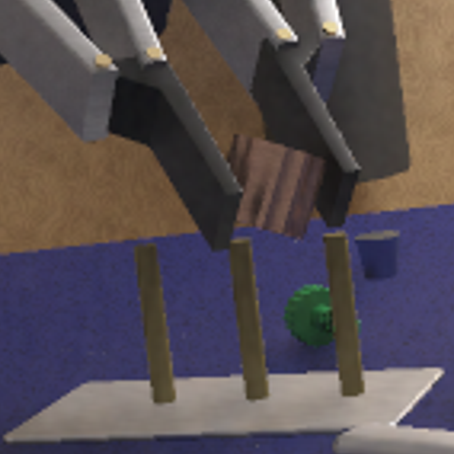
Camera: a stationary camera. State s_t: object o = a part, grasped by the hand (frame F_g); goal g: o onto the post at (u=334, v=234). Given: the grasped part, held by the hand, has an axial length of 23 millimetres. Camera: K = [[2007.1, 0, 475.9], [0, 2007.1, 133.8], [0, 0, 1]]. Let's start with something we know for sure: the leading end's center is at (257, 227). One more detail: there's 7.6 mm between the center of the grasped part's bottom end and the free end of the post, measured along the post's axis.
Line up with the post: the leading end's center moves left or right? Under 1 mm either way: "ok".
right
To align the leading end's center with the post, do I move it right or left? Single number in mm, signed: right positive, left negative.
+21.3
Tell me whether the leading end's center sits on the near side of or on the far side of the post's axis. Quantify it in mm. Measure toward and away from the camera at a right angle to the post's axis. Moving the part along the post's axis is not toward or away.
Unclear from this view: somewhere between 22.0 mm to the near side and 1.0 mm to the near side. A closer look or another angle would help.
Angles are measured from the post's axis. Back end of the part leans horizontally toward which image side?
Right
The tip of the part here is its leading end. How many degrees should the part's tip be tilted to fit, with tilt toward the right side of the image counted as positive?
23.4°
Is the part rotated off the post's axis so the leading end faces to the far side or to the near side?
near side
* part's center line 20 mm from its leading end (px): (278, 157)
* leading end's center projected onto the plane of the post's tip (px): (260, 253)
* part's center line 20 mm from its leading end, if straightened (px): (248, 155)
